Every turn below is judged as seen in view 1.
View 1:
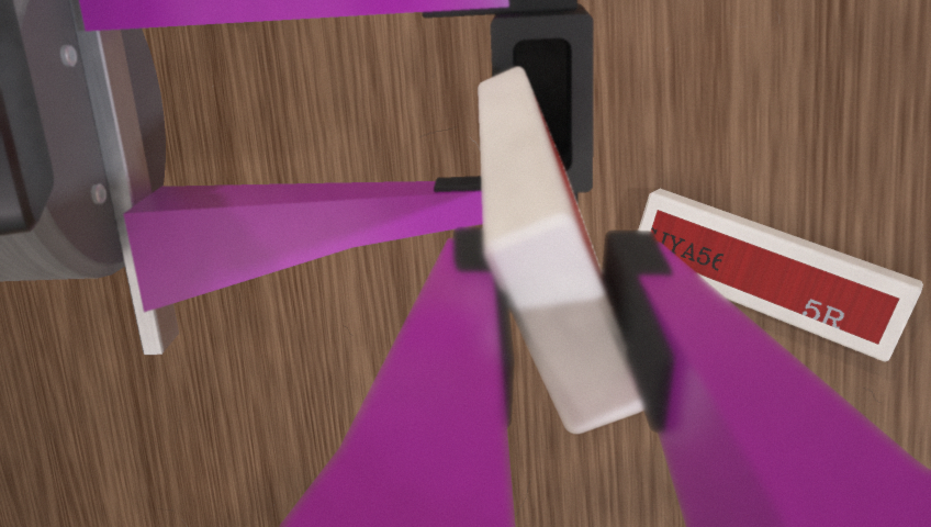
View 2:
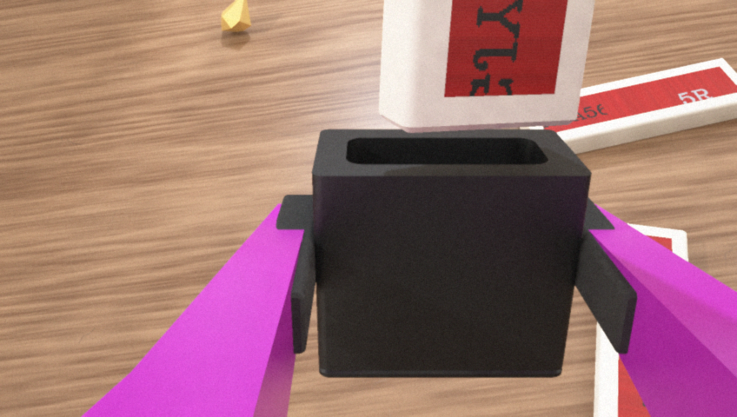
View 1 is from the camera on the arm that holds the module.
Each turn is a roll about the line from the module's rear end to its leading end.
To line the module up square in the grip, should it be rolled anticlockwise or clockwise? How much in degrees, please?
25 degrees clockwise
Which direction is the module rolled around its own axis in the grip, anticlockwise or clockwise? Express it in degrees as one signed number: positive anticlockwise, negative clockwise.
25
